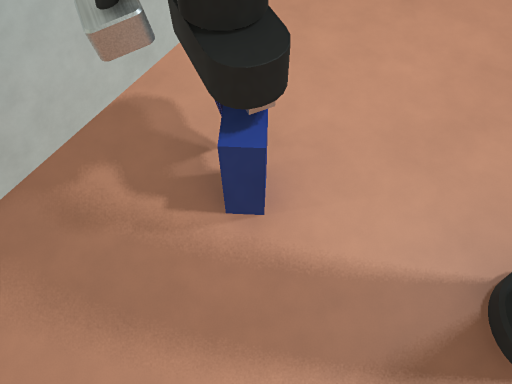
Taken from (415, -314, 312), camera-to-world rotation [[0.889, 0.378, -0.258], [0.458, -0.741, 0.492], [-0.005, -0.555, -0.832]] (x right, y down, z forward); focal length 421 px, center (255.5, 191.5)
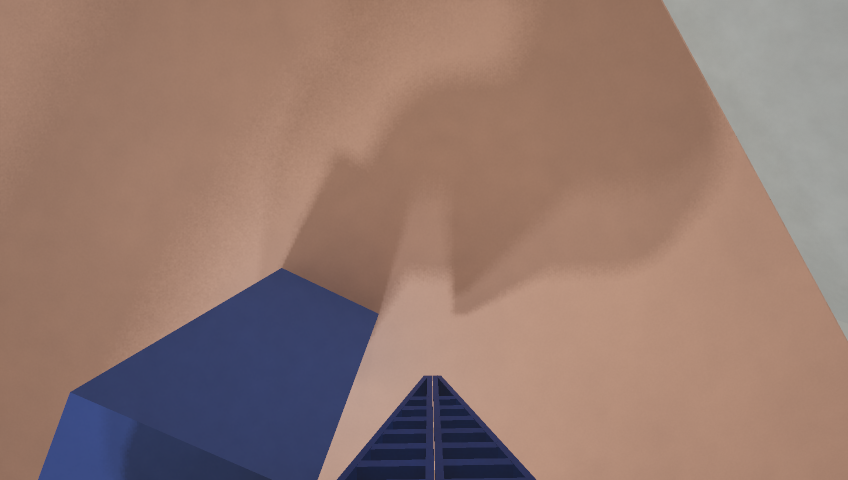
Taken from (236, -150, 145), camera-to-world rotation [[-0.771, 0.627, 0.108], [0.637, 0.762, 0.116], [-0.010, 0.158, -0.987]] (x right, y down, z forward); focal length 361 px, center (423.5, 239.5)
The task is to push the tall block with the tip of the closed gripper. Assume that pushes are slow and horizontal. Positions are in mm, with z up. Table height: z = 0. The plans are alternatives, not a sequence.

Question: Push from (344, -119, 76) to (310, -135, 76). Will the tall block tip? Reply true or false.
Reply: true

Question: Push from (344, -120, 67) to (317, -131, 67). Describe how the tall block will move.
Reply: It starts to tip over.

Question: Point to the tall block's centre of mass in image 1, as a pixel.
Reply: (245, 161)
